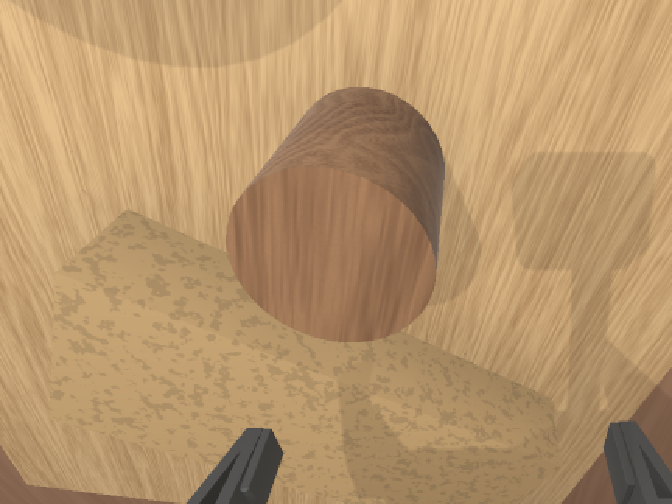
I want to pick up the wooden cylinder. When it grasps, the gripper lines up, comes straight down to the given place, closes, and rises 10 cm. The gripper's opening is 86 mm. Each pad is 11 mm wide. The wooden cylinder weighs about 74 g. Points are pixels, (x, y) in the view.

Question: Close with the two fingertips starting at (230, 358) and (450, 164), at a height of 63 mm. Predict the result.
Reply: The fingers miss it, and close on air.
